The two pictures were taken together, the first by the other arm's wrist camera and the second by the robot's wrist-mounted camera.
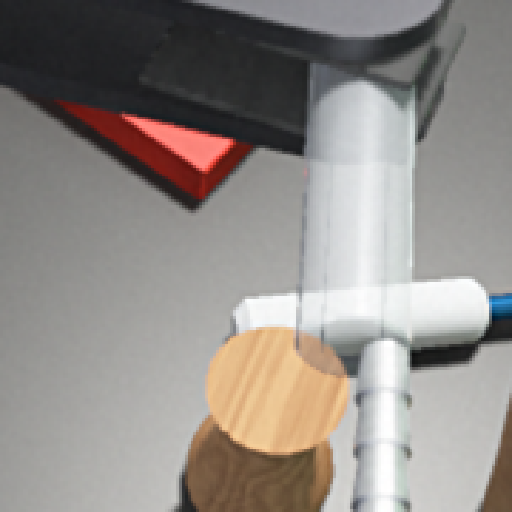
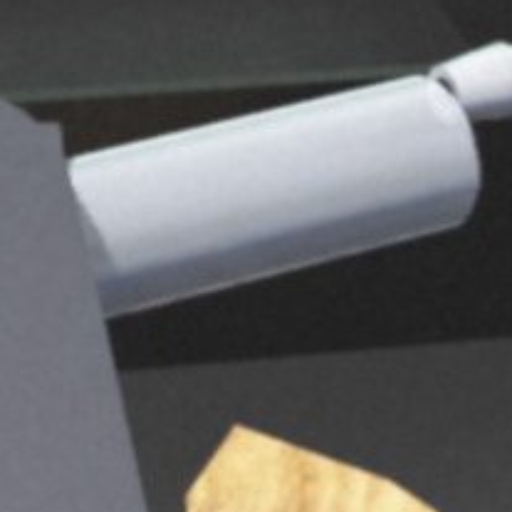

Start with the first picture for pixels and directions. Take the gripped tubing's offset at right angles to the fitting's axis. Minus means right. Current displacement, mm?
2.3 mm
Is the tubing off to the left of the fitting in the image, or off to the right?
It's off to the left.
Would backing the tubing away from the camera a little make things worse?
Yes
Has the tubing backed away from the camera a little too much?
Yes
